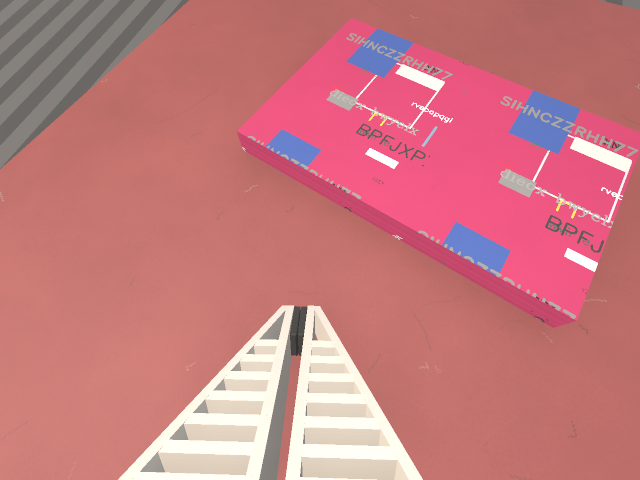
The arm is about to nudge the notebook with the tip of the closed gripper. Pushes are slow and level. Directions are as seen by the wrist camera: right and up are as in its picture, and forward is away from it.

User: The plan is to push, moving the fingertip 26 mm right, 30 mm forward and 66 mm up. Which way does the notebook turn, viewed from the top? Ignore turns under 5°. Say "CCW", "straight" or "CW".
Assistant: CW

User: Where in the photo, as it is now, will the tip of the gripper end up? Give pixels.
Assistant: [363, 153]

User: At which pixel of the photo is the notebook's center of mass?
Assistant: [432, 142]

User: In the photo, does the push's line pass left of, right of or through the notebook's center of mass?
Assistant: Left of it

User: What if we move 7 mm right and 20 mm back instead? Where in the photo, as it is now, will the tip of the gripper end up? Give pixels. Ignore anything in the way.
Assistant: [321, 331]

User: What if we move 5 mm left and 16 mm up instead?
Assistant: [288, 271]

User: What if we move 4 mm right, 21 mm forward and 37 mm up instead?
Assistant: [313, 218]
